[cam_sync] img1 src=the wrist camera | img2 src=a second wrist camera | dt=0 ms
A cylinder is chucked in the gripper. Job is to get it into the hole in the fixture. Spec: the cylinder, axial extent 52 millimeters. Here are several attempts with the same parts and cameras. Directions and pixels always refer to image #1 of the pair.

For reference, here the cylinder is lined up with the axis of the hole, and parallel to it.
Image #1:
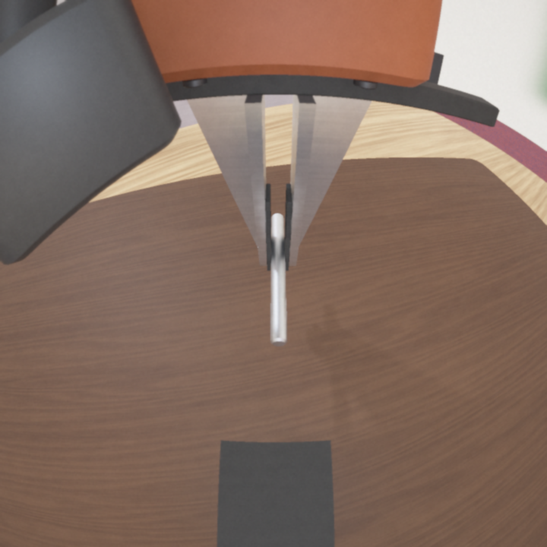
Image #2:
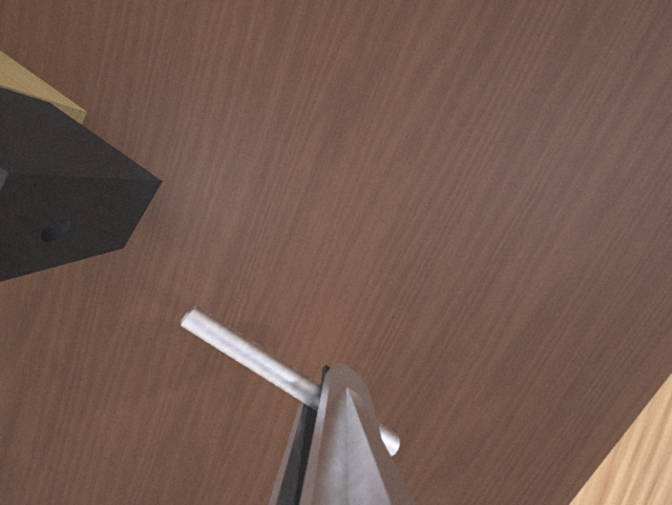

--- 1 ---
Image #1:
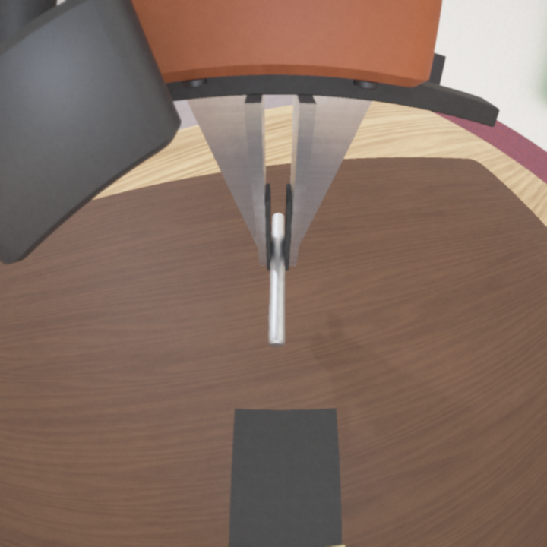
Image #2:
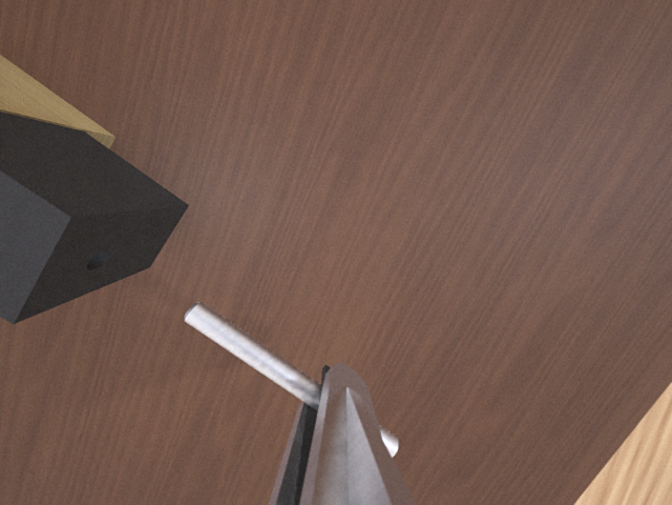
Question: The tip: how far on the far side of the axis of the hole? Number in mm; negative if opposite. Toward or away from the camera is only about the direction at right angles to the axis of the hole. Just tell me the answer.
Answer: -1.9

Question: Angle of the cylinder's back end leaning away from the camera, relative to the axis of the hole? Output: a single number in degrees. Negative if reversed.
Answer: -1

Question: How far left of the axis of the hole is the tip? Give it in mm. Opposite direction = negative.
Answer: +2.9
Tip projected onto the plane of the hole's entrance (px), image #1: (275, 417)
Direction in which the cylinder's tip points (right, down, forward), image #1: [-0.02, 0.78, -0.63]
